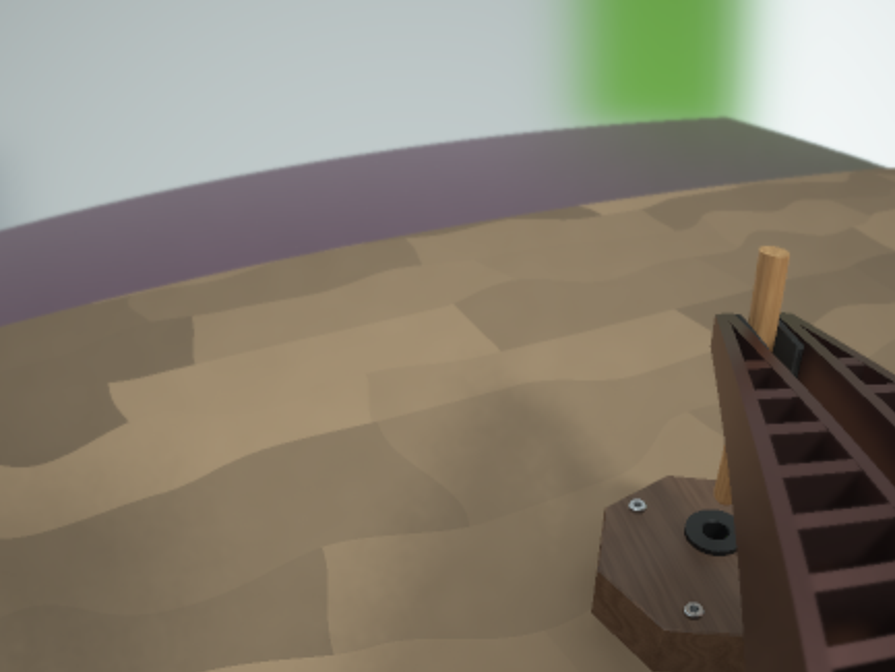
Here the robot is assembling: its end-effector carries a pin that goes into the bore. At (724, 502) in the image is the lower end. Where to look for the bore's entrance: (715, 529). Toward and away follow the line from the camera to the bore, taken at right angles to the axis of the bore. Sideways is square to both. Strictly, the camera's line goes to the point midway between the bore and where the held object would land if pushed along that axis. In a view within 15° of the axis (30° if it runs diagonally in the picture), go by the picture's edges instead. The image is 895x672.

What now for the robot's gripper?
It's lined up and straight, so push it straight in.

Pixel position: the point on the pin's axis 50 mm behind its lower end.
(762, 323)

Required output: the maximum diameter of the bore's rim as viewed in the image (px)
27 px

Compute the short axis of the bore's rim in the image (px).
18 px

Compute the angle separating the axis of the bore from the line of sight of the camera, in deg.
50 degrees

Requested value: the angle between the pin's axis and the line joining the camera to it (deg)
52 degrees

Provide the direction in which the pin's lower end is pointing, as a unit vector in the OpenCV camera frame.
[0.05, 0.86, 0.51]

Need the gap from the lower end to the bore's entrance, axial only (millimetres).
10 mm

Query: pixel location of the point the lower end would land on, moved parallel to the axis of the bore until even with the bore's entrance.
(717, 531)

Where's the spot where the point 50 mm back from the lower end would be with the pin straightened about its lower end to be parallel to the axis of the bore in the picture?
(760, 323)
